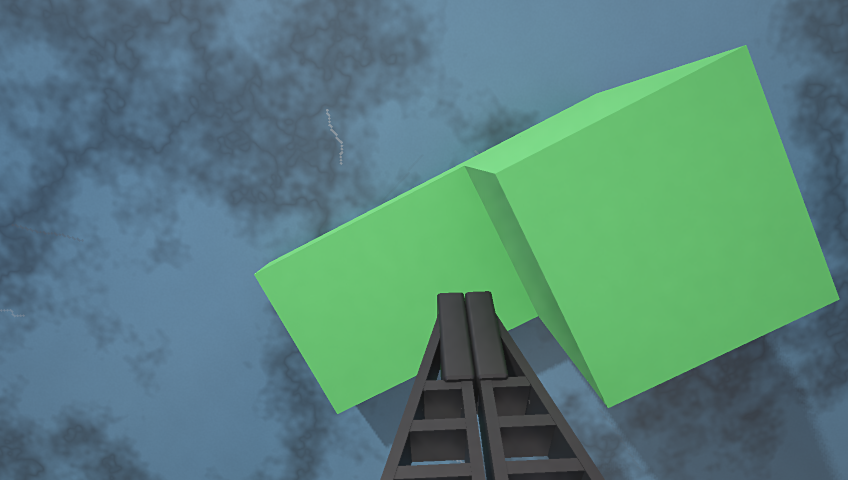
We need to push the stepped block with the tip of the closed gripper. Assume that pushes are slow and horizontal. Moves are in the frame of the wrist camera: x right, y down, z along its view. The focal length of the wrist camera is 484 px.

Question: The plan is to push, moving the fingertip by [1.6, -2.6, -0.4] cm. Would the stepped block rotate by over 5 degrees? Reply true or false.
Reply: true

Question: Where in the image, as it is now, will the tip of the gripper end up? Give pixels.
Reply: [536, 197]

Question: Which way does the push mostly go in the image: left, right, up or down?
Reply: up

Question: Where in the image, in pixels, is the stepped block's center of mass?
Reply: [542, 235]

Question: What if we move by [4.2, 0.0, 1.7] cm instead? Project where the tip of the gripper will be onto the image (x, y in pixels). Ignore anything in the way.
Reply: [615, 301]

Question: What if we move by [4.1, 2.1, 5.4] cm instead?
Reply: [570, 348]

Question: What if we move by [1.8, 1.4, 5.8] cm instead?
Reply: [499, 327]
